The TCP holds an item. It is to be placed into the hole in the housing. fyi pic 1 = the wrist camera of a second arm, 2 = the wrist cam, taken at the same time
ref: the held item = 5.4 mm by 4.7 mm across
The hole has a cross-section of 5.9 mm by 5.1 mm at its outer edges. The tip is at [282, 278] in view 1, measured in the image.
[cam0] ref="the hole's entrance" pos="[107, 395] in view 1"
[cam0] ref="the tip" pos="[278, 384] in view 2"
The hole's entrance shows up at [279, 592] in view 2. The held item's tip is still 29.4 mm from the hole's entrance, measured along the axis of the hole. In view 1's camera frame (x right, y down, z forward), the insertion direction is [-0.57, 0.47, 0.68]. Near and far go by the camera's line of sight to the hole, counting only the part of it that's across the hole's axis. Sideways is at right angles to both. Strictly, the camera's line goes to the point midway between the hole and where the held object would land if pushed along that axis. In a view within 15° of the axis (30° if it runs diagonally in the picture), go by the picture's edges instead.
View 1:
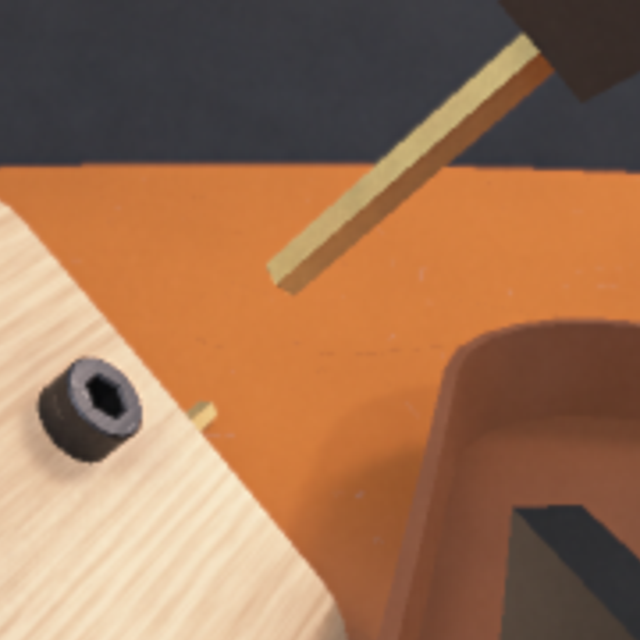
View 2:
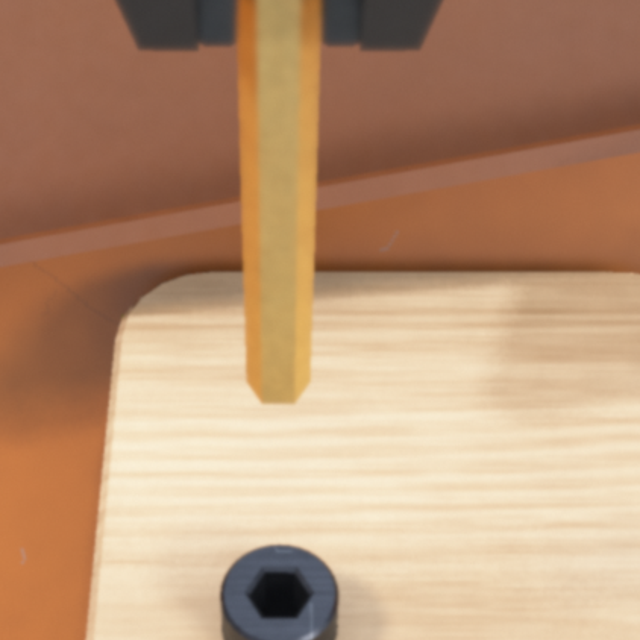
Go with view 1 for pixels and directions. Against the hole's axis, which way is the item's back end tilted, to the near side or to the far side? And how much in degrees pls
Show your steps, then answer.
If it were straight, the item would be seen about 61° from end-on
It's seen about 60° from end-on
Its back end leans 61 - 60 = 1° to the near side, so its tip points to the far side
So: Near side, 1 degree
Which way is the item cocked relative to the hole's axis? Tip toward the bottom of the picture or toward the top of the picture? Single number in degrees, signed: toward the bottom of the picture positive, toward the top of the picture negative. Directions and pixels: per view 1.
2
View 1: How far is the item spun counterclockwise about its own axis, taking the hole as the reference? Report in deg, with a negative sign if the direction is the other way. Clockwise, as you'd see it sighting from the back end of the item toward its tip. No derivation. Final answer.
0
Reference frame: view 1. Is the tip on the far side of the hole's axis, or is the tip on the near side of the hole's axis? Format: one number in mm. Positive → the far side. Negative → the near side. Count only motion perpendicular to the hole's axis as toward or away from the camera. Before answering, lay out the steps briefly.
View 1: tip at [282, 278], hole at [107, 395]
View 2: tip at [278, 384], hole at [279, 592]
Let g be the gap along the axis, d the offset away from view 1's camera, and s the offset downward in view 1
s ≈ 2.4 mm
In view 1 it looks 23.0 mm out along the axis: 0.78 g + 0.62 d - 0.01 s = 23.0
In view 2 it looks 0.0 mm across the axis (right is positive): -1.0 d + 0.02 s = 0.0
Solving: g = 29.5 mm, d = 0.0 mm
So: 0.0
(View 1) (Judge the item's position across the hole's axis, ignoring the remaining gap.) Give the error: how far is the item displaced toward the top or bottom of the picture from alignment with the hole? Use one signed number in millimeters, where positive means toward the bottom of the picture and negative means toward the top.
+2.4 mm
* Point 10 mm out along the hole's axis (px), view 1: [158, 353]
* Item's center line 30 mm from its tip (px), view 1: [478, 105]
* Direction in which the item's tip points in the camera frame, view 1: [-0.54, 0.49, 0.68]
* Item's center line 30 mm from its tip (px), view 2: [278, 118]
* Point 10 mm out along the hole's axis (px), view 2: [279, 535]
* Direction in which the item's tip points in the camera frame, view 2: [0.00, 0.62, 0.79]
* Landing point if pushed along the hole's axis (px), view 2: [279, 571]
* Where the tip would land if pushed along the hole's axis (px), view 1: [119, 410]
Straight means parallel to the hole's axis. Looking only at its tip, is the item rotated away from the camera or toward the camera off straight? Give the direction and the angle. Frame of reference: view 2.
Away from the camera, 2°
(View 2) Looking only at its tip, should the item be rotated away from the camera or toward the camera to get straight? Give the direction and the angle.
Toward the camera, 2°
